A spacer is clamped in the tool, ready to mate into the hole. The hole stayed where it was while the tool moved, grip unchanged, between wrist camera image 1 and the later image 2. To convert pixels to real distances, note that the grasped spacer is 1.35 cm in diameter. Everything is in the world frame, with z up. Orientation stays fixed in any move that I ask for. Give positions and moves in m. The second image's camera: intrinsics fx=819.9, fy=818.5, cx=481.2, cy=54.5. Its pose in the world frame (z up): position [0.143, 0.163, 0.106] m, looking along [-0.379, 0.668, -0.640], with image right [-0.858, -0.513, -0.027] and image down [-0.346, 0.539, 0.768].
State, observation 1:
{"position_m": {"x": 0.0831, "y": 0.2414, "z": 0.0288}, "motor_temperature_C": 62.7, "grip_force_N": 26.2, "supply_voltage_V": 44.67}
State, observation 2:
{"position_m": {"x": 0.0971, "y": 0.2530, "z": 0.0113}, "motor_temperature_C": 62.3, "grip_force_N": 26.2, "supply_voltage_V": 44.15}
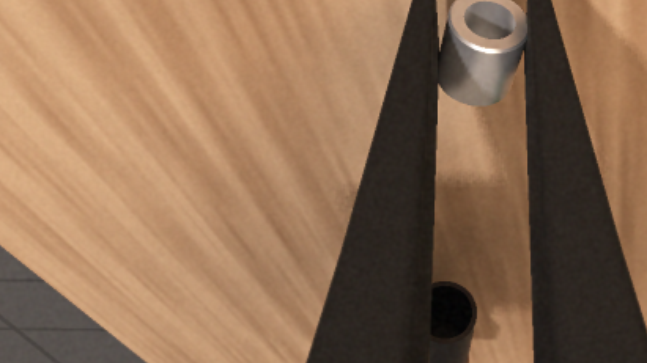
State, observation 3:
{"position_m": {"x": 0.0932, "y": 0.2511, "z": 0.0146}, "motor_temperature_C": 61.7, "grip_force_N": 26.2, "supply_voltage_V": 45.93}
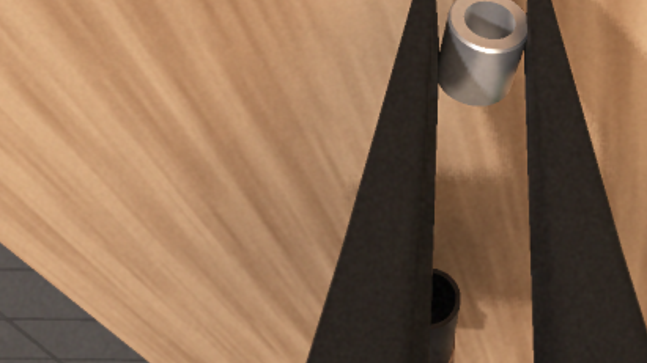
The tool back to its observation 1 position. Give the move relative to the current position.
{"x": -0.0101, "y": -0.0097, "z": 0.0142}
